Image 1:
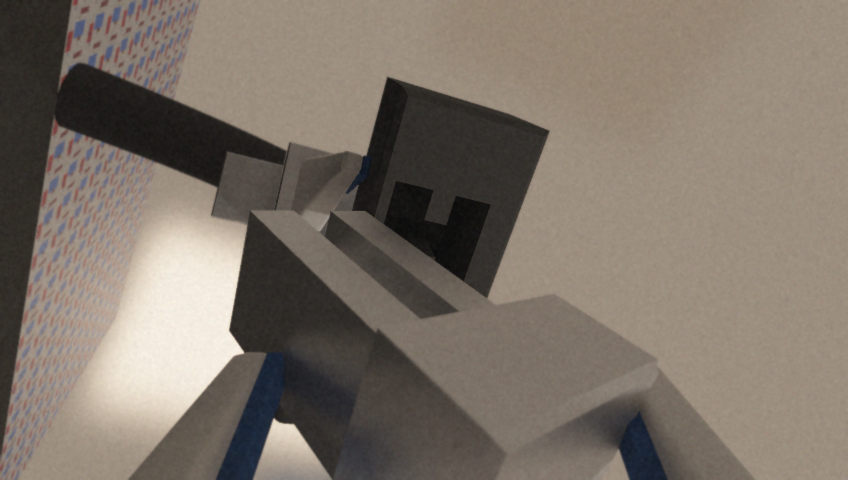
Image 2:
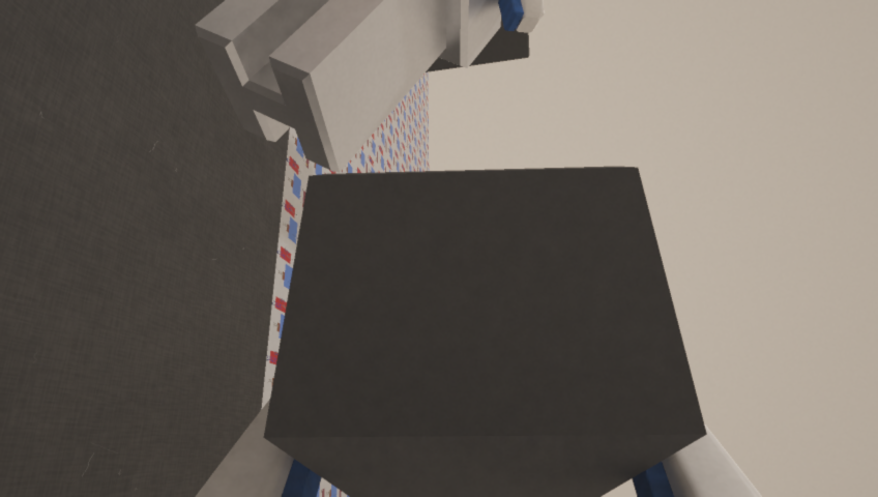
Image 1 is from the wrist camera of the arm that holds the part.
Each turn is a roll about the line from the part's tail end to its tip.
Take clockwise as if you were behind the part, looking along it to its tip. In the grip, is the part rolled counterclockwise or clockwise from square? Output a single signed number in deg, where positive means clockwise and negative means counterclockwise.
22.3

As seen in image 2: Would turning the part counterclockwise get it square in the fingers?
no
